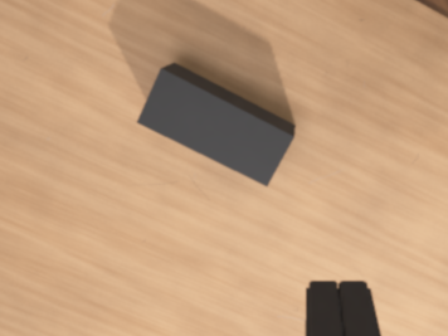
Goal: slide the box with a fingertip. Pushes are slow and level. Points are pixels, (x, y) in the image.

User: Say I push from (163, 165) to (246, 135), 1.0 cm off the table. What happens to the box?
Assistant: It slides, and turns counterclockwise by about 25° (seen from above).
